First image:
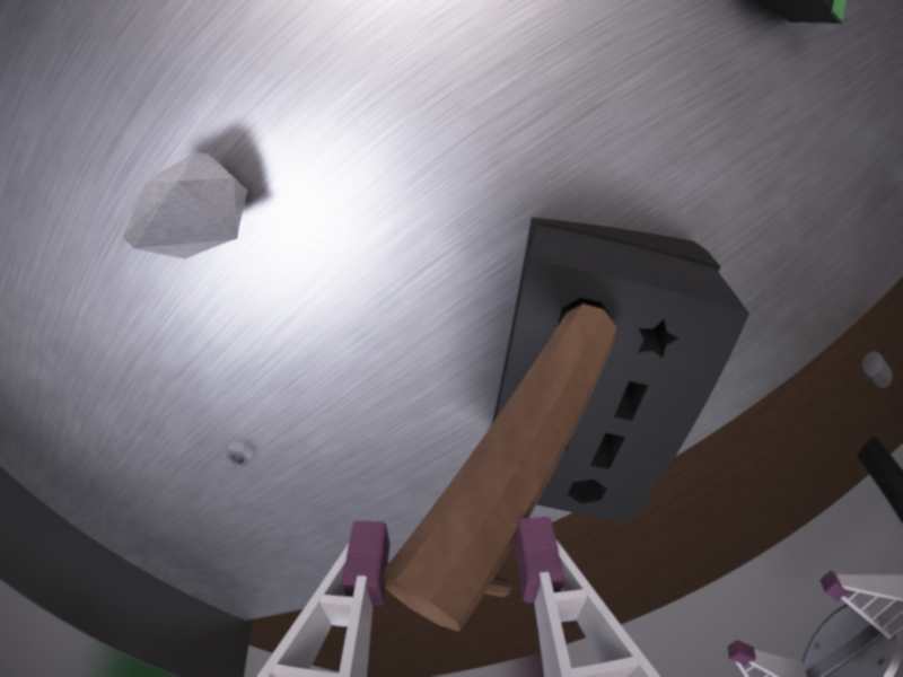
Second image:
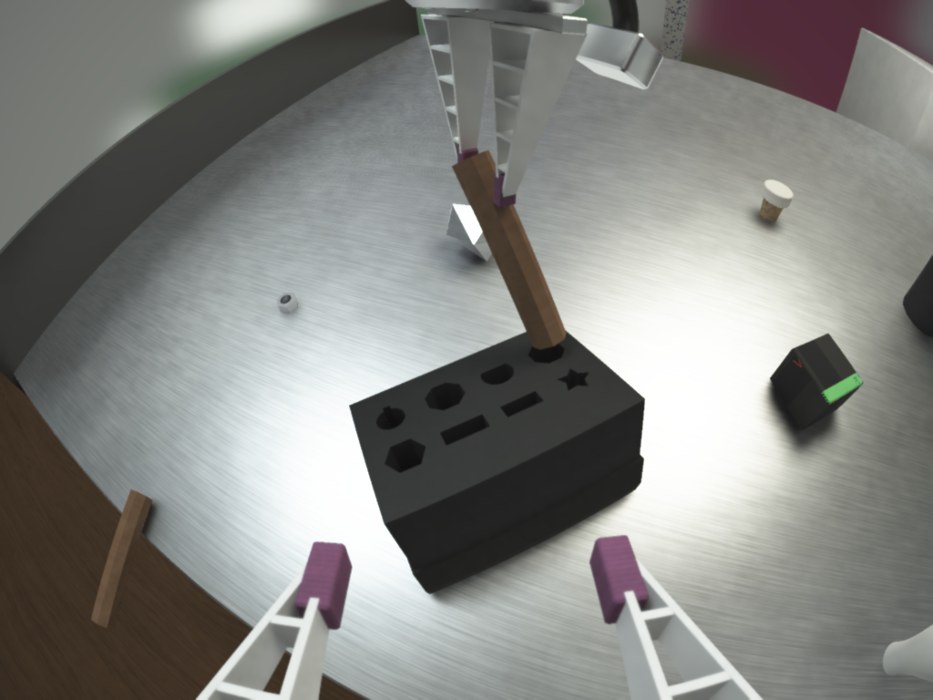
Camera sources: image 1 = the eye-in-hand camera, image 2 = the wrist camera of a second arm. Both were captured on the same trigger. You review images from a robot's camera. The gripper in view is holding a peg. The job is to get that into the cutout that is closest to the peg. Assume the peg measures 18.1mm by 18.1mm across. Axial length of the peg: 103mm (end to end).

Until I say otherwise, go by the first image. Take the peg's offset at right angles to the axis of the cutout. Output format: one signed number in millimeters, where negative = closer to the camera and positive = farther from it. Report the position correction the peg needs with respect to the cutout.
2
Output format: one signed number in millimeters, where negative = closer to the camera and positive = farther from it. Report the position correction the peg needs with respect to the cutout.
2
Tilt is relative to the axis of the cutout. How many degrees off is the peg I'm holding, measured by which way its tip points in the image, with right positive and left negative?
18°
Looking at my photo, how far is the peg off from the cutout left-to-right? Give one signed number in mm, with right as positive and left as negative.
+2 mm
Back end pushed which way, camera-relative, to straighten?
Toward the camera.
